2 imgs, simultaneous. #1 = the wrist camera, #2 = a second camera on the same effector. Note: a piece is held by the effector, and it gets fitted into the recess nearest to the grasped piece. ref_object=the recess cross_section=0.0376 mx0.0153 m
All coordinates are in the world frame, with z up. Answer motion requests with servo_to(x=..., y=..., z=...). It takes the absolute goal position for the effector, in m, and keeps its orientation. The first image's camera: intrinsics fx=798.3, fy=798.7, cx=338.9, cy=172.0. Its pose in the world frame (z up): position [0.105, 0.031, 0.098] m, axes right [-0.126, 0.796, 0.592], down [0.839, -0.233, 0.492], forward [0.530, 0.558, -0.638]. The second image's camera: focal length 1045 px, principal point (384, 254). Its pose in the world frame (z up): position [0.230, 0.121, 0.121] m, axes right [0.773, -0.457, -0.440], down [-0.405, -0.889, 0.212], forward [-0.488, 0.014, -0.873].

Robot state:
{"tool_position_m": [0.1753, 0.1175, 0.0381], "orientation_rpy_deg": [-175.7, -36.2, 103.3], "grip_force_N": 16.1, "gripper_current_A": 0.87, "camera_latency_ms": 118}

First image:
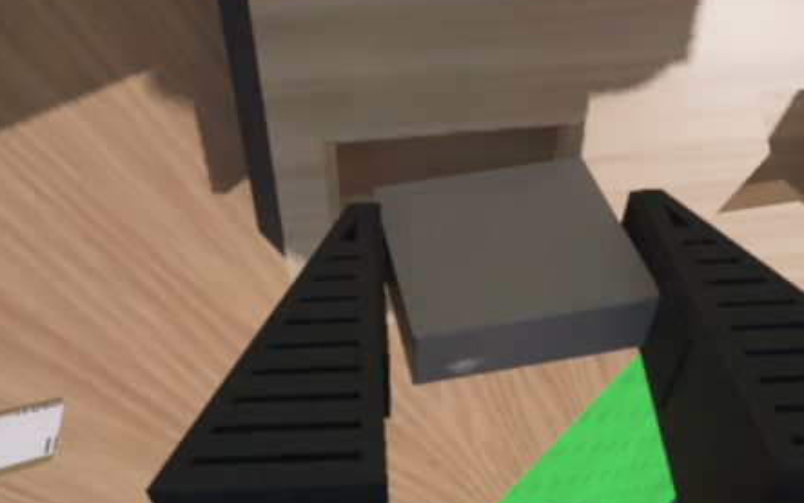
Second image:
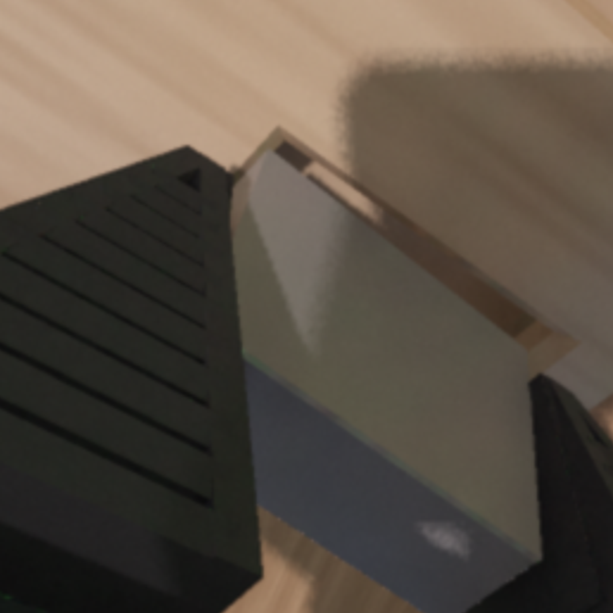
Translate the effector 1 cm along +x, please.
servo_to(x=0.1853, y=0.1175, z=0.0381)
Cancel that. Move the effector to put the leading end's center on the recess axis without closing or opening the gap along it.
servo_to(x=0.1741, y=0.1143, z=0.0362)
